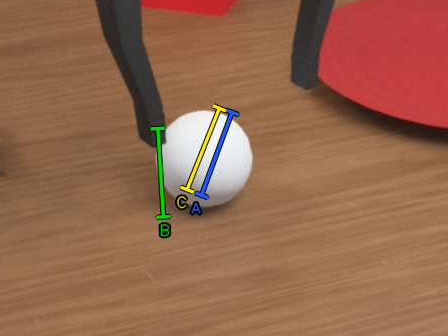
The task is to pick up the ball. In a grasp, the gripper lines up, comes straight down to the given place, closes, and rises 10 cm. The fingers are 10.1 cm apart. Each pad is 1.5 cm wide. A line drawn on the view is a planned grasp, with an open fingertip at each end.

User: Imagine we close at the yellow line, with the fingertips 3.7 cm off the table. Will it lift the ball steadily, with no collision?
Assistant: Yes
